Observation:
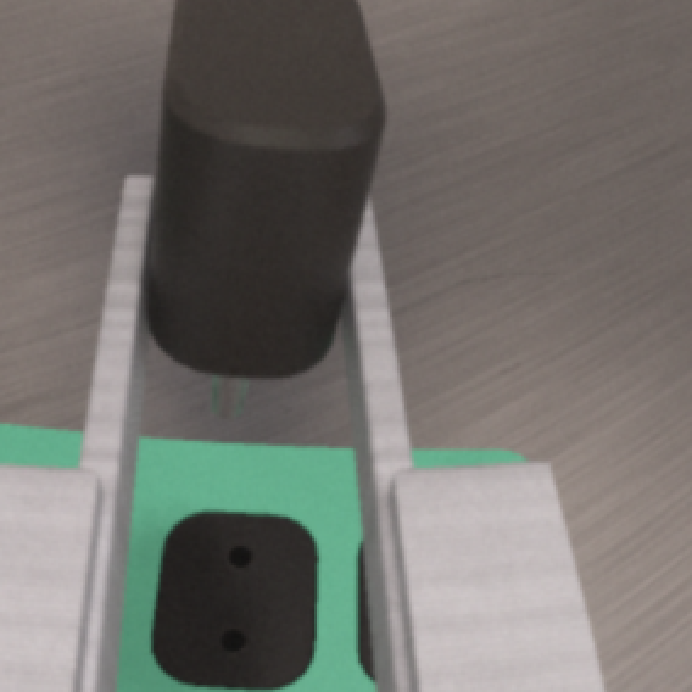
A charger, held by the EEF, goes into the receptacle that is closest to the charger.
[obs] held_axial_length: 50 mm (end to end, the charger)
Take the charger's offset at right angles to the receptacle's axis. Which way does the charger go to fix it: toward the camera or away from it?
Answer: Toward the camera, 5.2 mm.
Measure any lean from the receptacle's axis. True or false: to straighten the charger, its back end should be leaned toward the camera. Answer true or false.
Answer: true
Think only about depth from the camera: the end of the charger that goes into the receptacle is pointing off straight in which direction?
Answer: Toward the camera
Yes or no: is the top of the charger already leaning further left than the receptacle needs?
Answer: no
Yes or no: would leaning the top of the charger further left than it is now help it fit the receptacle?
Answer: yes
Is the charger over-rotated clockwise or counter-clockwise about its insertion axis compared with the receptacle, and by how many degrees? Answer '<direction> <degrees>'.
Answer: counter-clockwise 4
